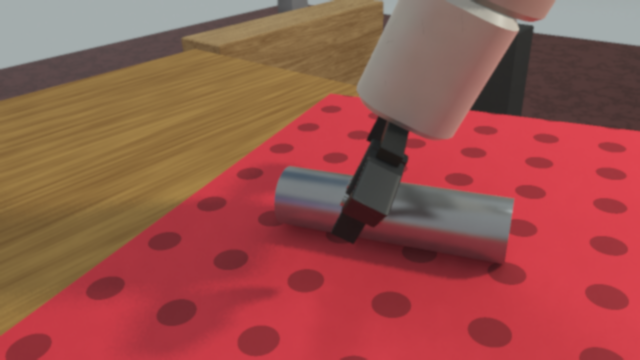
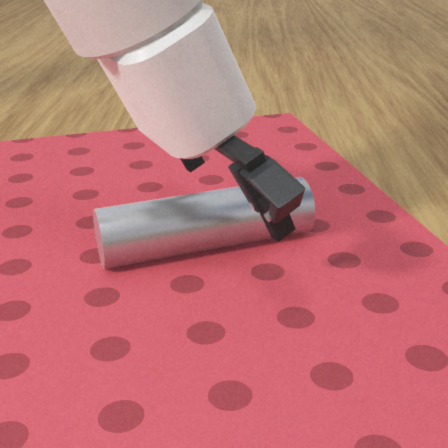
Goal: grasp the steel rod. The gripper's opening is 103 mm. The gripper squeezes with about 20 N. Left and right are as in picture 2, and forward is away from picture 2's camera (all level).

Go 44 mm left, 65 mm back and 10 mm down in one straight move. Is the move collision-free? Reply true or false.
false
